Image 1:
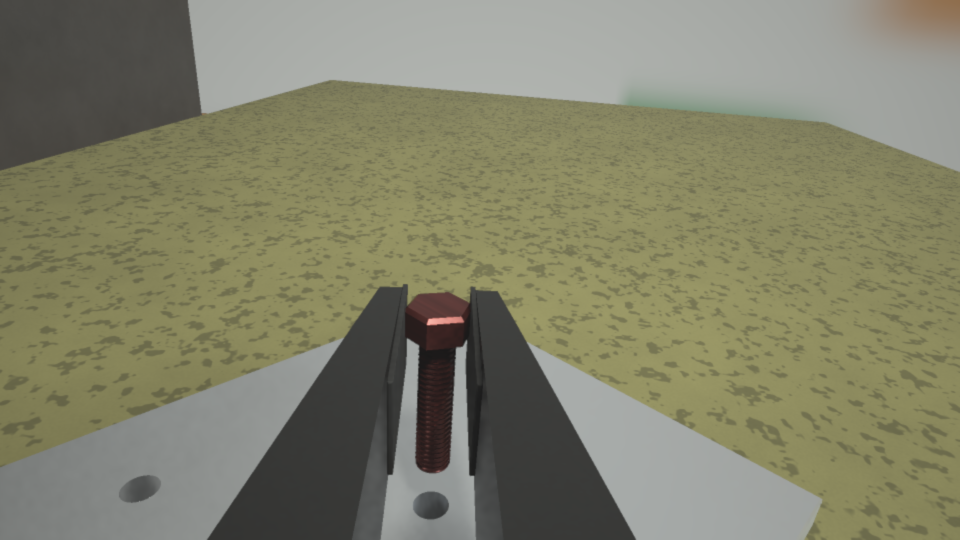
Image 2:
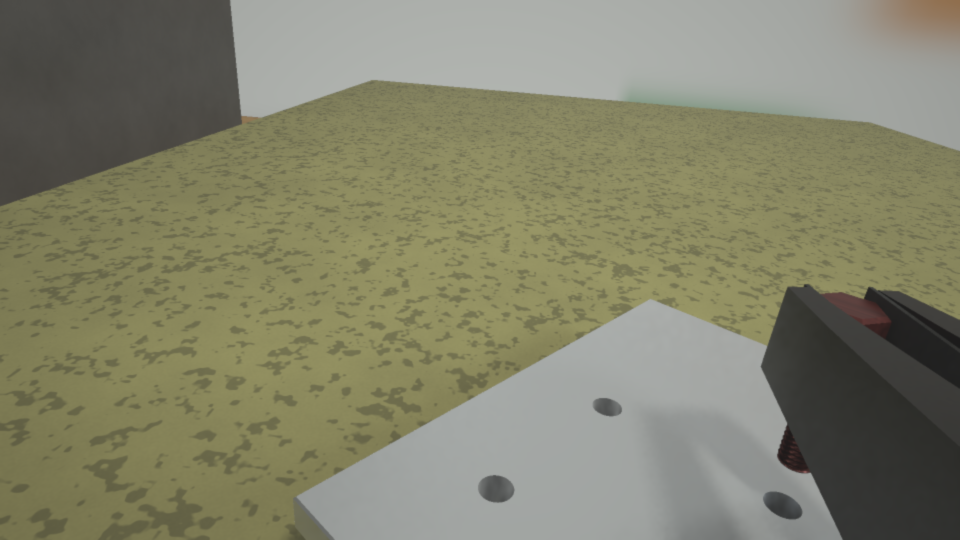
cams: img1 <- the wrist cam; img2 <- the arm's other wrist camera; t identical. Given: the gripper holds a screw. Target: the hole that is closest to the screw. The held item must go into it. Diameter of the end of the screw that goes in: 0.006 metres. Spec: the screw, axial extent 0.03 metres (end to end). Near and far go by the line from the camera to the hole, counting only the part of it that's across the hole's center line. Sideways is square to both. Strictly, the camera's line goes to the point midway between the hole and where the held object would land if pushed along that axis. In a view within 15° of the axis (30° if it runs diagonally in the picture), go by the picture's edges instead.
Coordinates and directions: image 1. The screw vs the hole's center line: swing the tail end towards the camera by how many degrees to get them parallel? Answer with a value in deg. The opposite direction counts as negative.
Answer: 0
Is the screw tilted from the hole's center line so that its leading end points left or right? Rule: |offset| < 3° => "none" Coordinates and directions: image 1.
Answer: none
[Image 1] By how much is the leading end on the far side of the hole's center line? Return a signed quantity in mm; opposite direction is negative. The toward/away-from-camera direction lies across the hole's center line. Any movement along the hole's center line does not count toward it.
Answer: 0.6
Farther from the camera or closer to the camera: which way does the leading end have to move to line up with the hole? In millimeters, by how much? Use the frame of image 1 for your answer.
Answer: closer, 0.6 mm
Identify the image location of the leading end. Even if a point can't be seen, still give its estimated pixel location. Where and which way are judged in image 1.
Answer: (432,461)
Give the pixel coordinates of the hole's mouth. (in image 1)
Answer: (430,505)
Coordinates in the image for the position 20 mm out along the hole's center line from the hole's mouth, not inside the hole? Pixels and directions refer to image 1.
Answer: (434,411)
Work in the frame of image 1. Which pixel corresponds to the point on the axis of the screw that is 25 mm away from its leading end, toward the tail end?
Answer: (438,332)
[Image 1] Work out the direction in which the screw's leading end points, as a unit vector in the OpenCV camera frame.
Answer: [-0.07, 0.92, 0.39]
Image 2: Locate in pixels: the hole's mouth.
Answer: (782,505)
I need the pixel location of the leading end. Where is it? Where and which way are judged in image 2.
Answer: (795,461)
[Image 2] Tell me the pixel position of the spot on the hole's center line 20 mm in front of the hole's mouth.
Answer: (816,411)
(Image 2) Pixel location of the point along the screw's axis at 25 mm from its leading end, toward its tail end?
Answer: (841,332)
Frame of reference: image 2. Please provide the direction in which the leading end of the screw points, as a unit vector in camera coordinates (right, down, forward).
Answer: [-0.07, 0.92, 0.39]
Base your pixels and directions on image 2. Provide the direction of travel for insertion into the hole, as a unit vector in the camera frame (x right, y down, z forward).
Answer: [-0.07, 0.91, 0.40]
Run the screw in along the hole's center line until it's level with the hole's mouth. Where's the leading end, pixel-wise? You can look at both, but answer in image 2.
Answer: (780,502)
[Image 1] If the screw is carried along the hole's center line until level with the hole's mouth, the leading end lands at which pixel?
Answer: (430,502)
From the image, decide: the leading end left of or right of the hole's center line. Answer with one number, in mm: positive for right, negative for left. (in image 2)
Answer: -0.4
